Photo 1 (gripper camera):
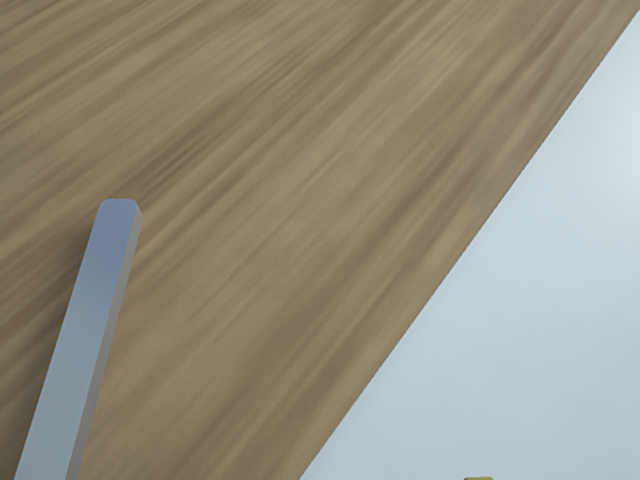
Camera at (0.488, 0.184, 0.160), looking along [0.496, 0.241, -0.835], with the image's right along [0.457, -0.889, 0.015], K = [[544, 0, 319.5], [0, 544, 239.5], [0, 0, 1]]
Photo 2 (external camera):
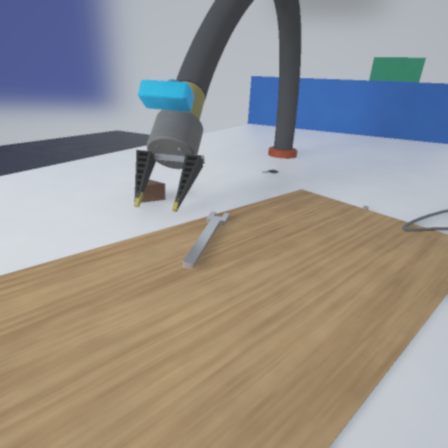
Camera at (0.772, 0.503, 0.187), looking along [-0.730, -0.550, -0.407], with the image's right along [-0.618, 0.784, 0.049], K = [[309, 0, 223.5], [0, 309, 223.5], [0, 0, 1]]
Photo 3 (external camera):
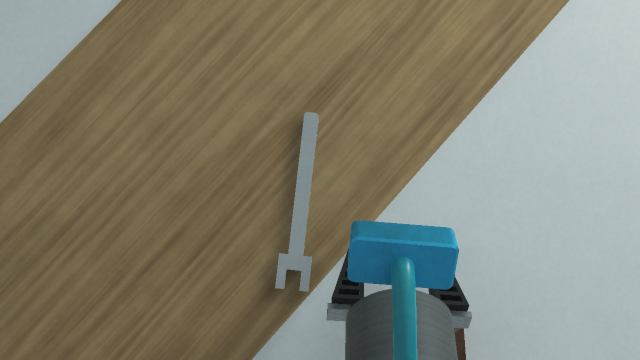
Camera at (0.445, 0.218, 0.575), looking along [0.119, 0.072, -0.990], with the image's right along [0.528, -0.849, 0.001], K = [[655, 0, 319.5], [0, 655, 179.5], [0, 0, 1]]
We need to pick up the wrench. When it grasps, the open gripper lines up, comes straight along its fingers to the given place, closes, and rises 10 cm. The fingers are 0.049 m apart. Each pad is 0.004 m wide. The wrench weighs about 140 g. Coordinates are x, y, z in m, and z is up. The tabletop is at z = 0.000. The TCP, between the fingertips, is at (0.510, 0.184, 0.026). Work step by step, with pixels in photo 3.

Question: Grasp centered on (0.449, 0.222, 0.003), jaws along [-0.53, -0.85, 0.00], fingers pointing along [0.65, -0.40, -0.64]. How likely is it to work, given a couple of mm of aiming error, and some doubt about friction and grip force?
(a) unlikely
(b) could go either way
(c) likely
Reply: Open fingertips: (304, 240) and (329, 291)
Their height above the table: 0.003 m
Way in: a finger hits the wrench at (290, 239).
Answer: a
